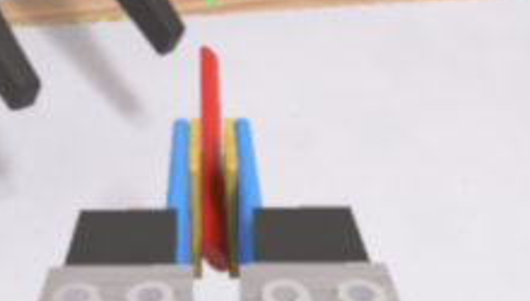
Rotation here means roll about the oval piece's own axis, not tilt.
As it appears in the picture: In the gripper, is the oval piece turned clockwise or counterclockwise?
Counterclockwise
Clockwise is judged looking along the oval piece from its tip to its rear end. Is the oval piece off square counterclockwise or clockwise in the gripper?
Clockwise
